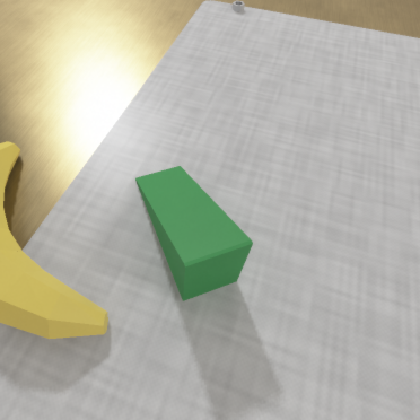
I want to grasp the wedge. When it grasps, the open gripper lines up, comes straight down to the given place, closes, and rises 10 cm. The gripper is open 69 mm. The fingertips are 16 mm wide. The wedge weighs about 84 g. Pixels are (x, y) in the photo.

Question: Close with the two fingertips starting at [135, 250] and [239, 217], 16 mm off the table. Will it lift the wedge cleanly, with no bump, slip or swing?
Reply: Yes.
